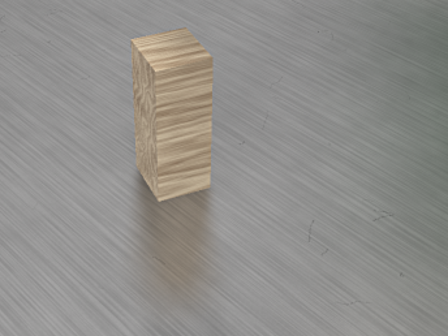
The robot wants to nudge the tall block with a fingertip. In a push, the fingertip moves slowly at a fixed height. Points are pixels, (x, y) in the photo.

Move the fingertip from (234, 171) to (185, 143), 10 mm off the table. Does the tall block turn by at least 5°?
Yes.
